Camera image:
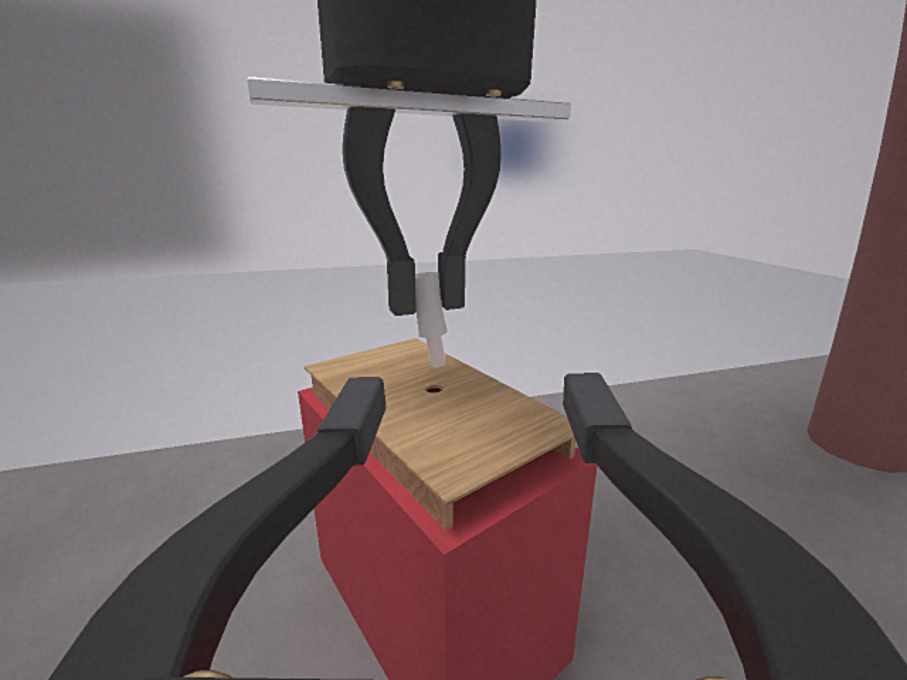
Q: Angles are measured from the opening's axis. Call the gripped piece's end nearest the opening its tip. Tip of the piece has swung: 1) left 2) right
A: 2
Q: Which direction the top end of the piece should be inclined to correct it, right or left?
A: It should be inclined to the right.
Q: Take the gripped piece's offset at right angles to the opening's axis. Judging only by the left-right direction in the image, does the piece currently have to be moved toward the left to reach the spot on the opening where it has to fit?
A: Yes
